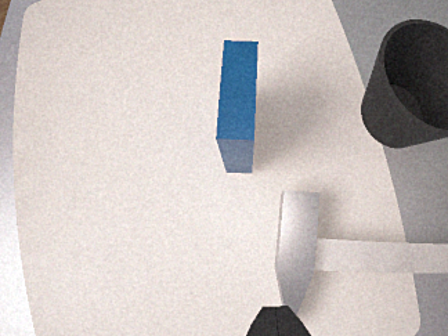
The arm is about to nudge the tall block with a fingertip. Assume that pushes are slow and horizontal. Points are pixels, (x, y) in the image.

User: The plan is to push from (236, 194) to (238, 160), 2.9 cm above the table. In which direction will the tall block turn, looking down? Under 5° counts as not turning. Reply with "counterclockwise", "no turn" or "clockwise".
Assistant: no turn
